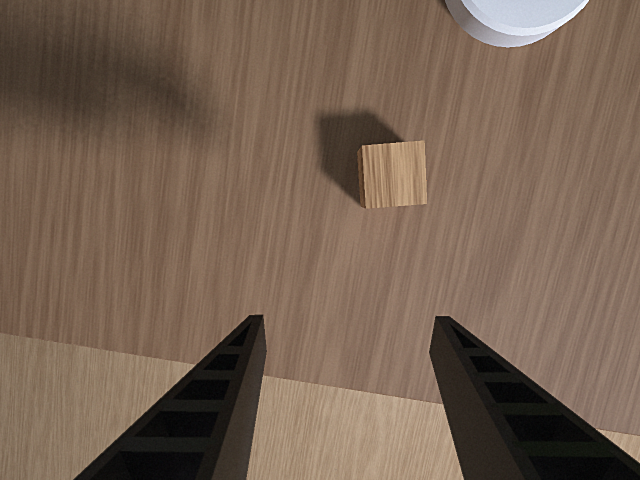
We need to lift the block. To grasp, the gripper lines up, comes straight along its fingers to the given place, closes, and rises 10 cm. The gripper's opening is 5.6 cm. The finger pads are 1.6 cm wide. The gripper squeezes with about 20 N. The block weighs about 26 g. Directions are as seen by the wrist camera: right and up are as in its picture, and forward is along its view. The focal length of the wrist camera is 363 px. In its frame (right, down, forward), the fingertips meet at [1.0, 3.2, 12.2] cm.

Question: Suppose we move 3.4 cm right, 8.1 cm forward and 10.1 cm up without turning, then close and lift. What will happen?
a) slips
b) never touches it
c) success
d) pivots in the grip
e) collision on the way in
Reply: b

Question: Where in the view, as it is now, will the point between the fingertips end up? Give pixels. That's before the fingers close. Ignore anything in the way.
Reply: [397, 115]

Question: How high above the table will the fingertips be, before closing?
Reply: 3.5 cm

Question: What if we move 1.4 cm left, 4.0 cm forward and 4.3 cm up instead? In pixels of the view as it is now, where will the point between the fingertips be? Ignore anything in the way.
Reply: [309, 214]

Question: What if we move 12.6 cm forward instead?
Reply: [333, 286]
